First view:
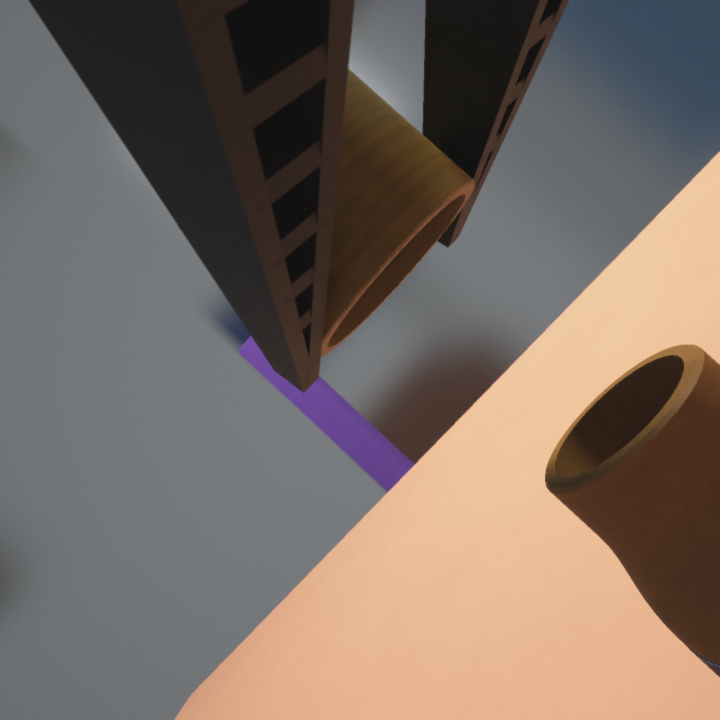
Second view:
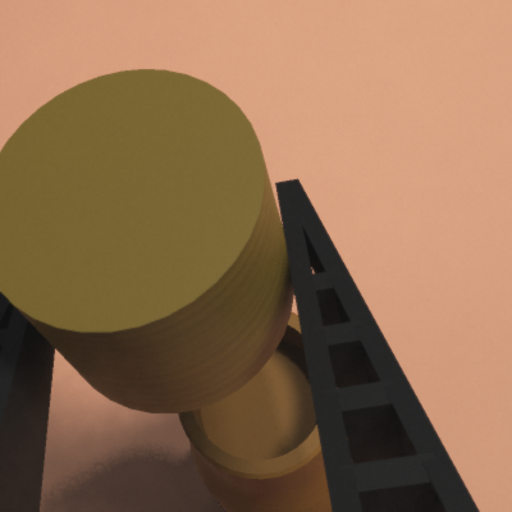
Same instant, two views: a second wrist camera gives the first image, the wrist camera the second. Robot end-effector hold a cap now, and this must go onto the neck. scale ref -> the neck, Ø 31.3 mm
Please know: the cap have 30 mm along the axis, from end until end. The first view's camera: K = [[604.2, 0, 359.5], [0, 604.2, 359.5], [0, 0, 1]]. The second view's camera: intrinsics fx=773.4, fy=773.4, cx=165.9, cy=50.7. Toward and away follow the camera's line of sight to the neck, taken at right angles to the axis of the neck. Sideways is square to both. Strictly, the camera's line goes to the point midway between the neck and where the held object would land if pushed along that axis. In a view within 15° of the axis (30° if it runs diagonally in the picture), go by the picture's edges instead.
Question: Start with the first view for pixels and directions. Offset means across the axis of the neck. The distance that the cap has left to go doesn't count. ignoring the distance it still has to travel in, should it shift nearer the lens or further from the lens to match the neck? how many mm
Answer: further from the lens, 1 mm

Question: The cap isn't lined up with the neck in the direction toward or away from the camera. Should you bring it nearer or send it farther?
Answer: Farther

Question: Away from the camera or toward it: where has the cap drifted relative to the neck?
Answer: Toward it

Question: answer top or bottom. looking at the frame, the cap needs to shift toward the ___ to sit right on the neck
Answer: top

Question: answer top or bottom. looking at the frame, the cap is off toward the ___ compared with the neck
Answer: bottom
